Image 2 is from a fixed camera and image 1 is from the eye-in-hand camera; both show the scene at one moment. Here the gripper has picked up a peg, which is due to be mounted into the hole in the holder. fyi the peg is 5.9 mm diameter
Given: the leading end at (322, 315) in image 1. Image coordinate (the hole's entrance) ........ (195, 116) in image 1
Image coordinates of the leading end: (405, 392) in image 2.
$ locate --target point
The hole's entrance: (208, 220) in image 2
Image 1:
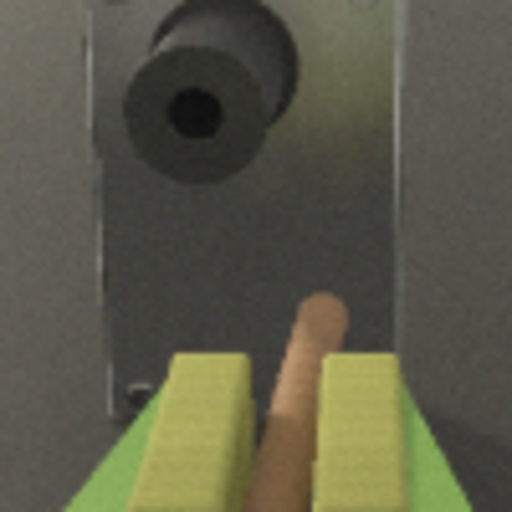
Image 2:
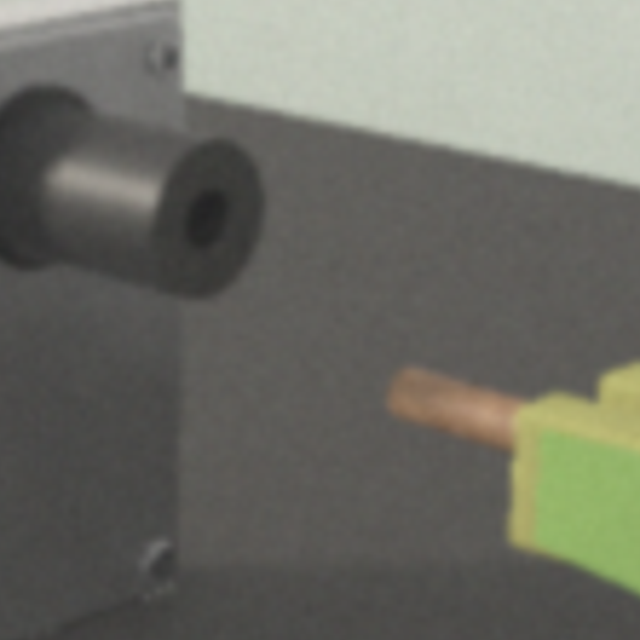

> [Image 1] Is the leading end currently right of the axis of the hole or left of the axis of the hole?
Right

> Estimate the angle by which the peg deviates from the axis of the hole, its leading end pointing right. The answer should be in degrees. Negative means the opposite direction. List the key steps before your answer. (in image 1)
Leading end at (322, 315)
30 mm back along its center line: (293, 434)
If it were straight, that would be at (305, 434)
The difference has a component of 11.5 px left
At about 9.87 px/mm, that's 11.5 / 9.87 = 1.2 mm
Its tail end leans asin(1.2 / 30) = 2° that way, so its leading end points right
So: 2

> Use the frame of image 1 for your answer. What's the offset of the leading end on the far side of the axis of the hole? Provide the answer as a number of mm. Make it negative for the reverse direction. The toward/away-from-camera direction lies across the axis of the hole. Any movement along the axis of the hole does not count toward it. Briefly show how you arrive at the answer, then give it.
Image 1: leading end at (322, 315), hole at (195, 116)
Image 2: leading end at (405, 392), hole at (208, 220)
Let g be the gap along the axis, d the offset away from image 1's camera, and s the offset to the right in image 1
s ≈ 22.8 mm
In image 1 it looks 13.1 mm out along the axis: 0.3 g + 0.93 d - 0.22 s = 13.1
In image 2 it looks 27.2 mm out along the axis: 0.74 g + 0.02 d + 0.67 s = 27.2
Solving: g = 15.7 mm, d = 14.4 mm
So: 14.4
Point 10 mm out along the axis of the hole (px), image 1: (183, 137)
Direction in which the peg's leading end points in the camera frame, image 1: [0.07, -0.36, 0.93]
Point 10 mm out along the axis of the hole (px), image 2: (272, 236)
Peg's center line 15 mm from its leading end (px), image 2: (503, 423)
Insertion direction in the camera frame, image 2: [-0.68, -0.28, 0.68]
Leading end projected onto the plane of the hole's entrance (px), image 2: (305, 364)
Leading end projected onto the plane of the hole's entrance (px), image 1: (329, 268)
